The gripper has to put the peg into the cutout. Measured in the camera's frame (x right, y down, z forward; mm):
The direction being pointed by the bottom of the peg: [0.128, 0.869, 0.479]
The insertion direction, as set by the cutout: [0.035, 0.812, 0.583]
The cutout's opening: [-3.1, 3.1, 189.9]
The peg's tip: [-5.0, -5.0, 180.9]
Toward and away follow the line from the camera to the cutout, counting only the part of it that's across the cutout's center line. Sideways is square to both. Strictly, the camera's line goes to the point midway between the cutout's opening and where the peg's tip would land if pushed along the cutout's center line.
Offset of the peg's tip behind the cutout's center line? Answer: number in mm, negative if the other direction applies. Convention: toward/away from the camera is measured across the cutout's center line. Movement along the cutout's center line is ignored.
-2
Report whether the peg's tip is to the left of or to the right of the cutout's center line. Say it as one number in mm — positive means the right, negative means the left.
-2
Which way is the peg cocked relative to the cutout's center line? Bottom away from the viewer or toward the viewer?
toward
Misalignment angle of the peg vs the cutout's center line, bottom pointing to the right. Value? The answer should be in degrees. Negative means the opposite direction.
5
